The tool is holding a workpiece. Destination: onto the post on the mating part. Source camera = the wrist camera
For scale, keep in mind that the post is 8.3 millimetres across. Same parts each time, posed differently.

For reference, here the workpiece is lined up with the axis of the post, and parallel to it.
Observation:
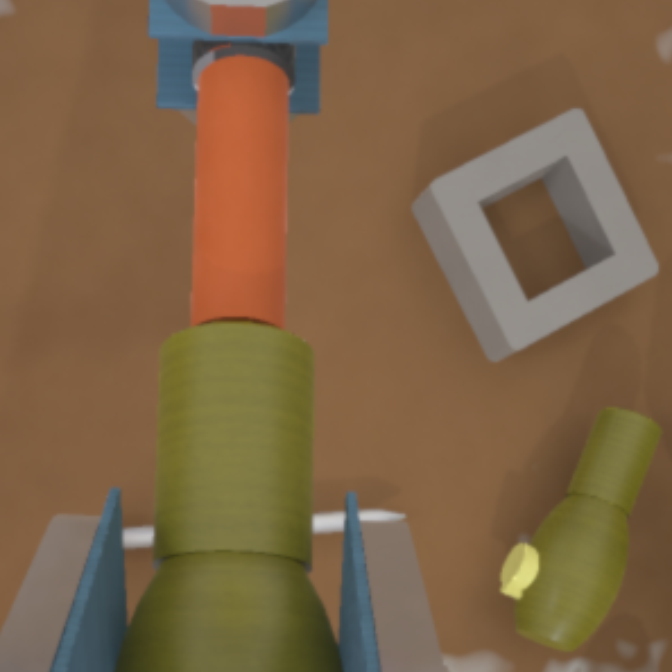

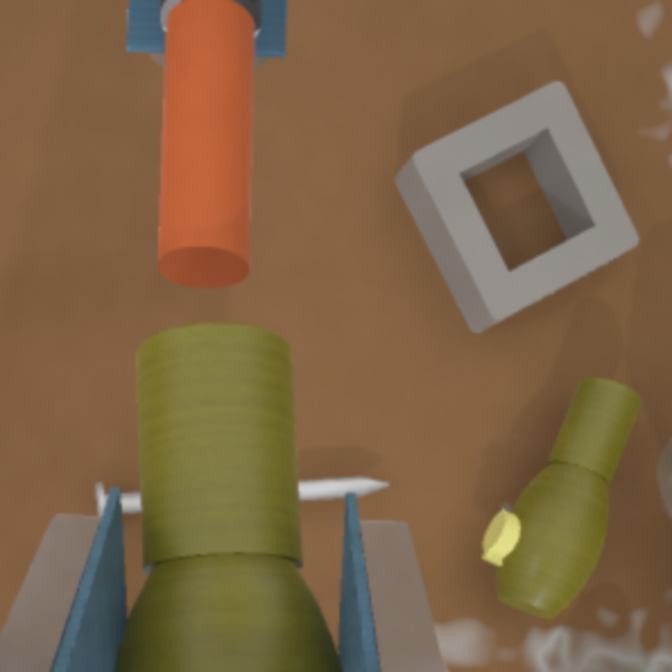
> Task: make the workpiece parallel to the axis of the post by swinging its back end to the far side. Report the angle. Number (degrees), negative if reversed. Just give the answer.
-1
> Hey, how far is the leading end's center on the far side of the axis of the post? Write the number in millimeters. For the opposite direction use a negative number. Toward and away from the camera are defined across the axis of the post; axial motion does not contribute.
-2
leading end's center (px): x=214, y=351
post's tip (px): x=203, y=268

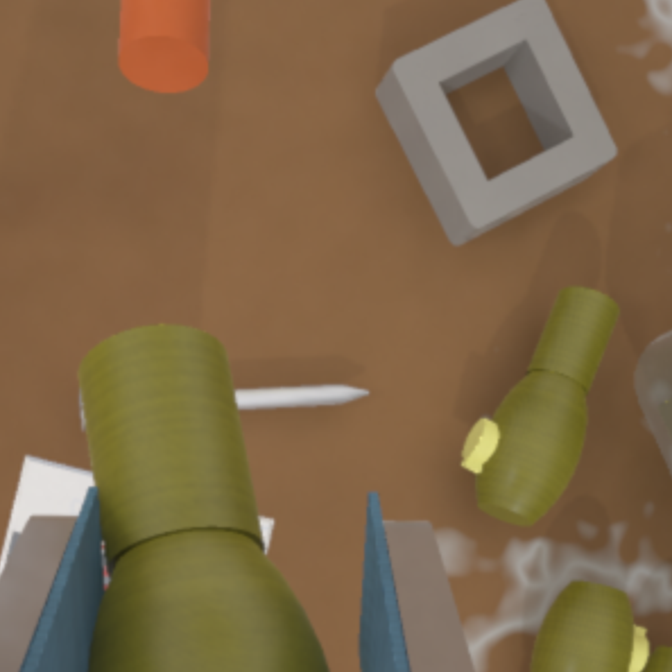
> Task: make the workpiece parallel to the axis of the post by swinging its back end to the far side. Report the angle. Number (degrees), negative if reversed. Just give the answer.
11
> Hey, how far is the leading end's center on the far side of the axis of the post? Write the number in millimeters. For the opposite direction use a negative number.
2
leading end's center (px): x=153, y=366
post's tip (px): x=163, y=65

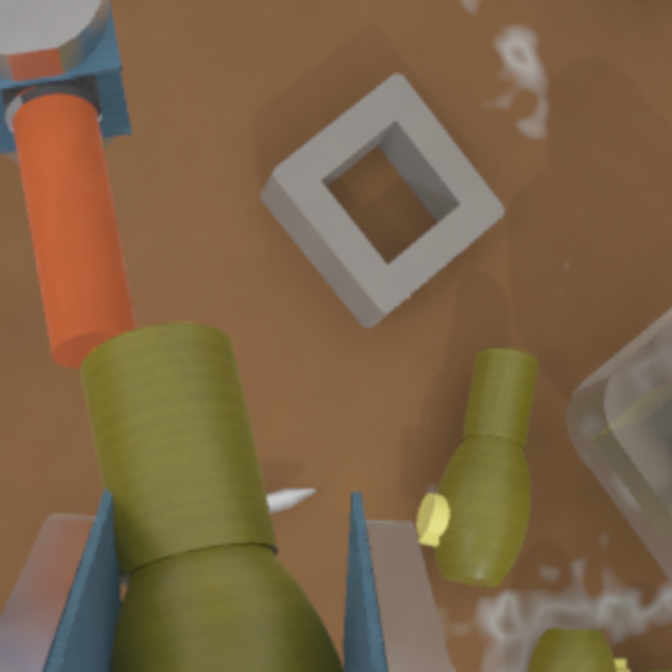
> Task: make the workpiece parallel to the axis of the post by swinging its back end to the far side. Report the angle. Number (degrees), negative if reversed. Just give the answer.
0
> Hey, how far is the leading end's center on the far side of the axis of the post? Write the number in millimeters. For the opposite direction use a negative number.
-8
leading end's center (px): x=156, y=356
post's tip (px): x=96, y=350

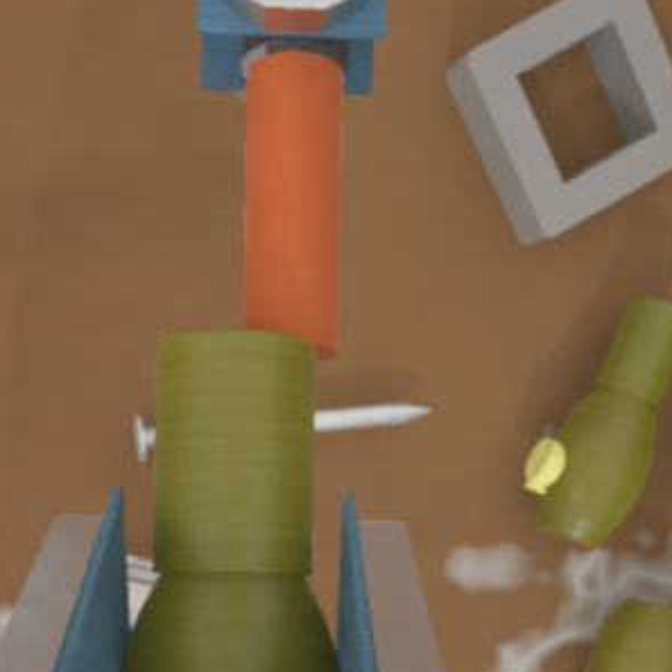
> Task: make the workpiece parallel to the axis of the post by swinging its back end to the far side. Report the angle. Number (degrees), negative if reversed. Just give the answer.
0
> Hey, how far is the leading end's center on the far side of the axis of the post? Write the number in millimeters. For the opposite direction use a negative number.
-3
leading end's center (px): x=236, y=347
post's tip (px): x=290, y=353
